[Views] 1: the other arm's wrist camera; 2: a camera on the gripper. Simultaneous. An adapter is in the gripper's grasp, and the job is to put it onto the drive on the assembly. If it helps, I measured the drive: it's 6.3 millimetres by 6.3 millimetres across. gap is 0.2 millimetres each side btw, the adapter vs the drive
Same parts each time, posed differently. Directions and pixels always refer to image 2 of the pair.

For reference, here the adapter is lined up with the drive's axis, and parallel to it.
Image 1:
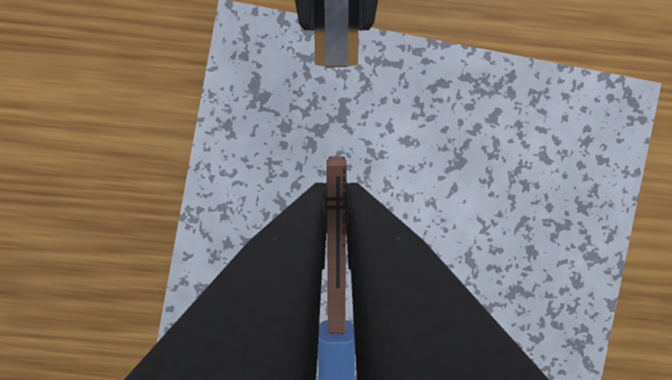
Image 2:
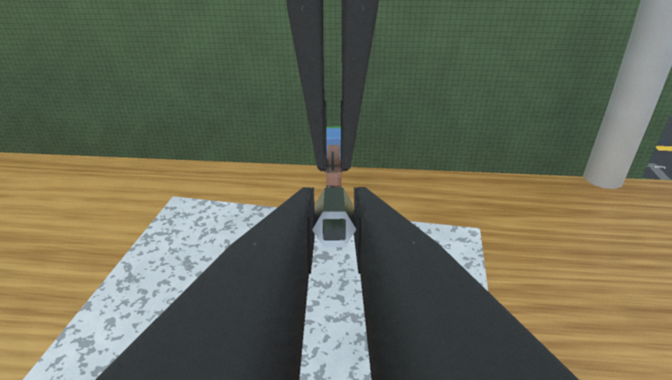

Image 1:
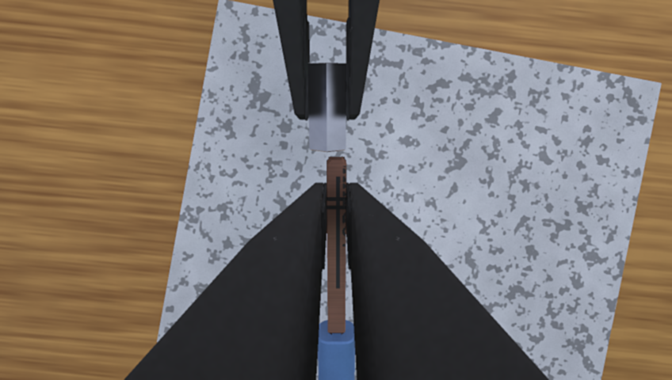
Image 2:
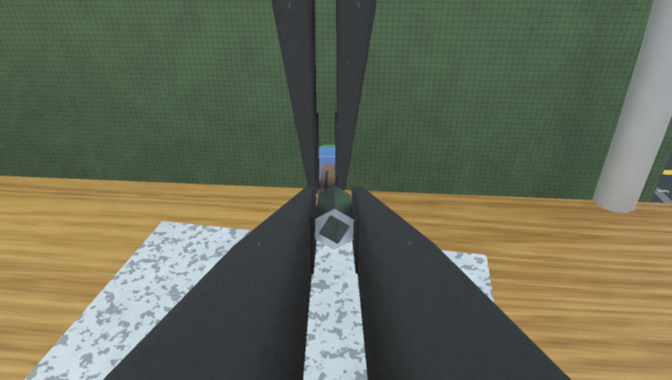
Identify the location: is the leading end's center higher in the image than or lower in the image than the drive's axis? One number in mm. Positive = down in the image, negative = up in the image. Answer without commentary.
-1.2
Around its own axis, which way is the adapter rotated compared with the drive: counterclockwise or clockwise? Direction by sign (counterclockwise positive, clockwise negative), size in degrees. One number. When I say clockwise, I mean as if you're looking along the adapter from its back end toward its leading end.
-31
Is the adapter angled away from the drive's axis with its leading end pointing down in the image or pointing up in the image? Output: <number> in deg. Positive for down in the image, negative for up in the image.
-3
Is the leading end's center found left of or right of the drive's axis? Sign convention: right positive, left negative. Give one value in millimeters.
2.6
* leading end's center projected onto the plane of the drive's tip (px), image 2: (334, 200)
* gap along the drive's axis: 3.6 mm
